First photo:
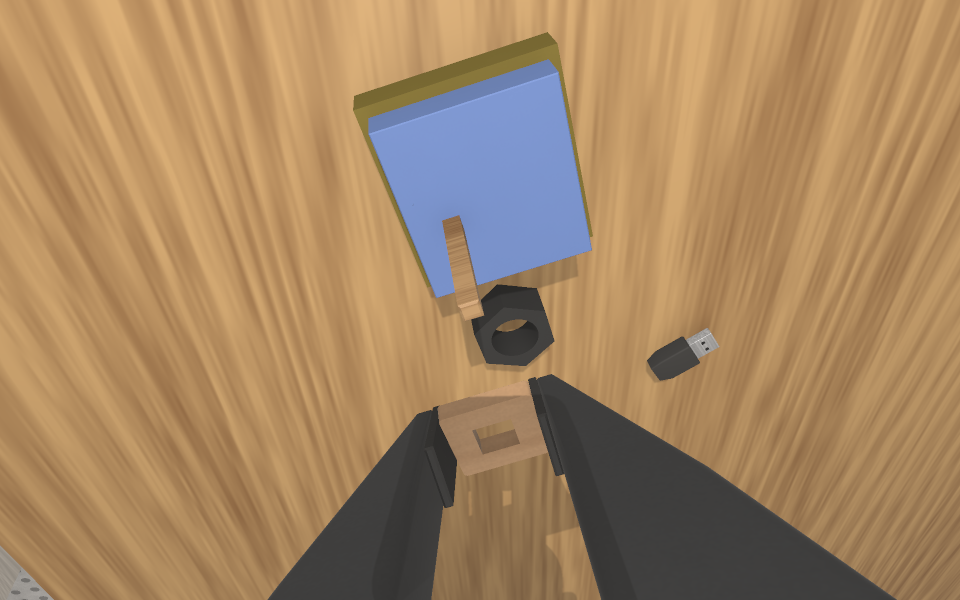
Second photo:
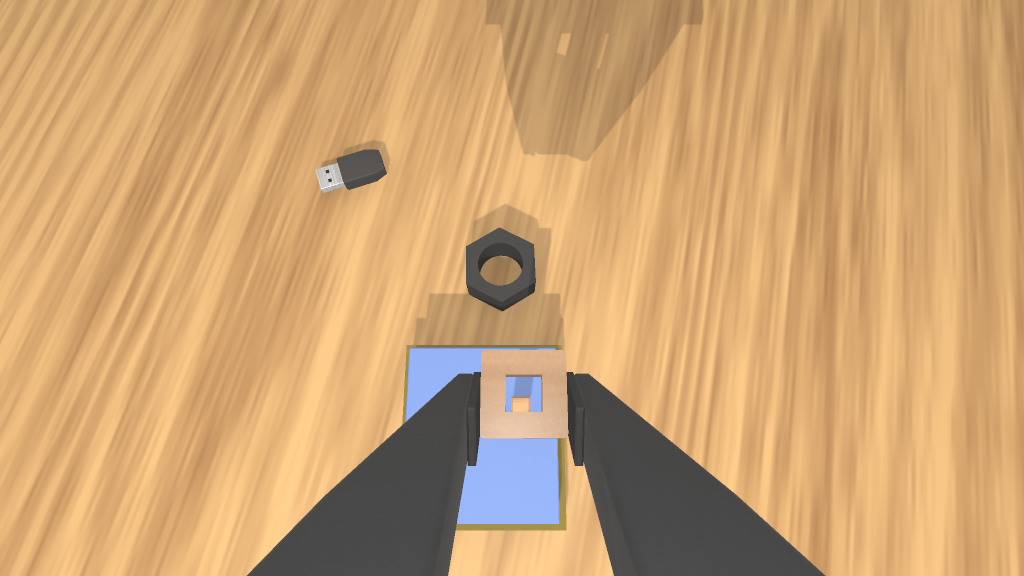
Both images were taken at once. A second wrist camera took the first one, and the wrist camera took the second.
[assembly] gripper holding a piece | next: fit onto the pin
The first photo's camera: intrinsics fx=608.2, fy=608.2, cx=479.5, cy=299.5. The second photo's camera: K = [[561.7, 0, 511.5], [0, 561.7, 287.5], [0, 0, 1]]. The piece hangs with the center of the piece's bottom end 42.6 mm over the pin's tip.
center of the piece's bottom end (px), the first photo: x=493, y=422
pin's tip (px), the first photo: x=471, y=312
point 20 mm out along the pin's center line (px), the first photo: x=481, y=359
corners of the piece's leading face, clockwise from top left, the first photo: x=436, y=405, x=527, y=378, x=546, y=437, x=462, y=461
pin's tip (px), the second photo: x=520, y=405
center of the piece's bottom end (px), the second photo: x=523, y=394
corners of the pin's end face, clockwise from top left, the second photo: x=513, y=398, x=528, y=398, x=528, y=413, x=513, y=413
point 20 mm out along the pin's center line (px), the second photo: x=521, y=399
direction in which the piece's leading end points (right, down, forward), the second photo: [0.00, 0.29, 0.96]
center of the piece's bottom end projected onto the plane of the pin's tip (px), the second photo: x=520, y=410
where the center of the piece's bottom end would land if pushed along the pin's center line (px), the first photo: x=469, y=308

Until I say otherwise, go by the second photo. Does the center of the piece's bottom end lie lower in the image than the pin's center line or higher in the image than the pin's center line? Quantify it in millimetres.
lower, 1.4 mm

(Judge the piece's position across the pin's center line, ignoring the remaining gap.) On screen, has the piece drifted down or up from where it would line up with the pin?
Down

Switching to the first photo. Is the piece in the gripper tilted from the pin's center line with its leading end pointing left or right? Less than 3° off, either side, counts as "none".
none
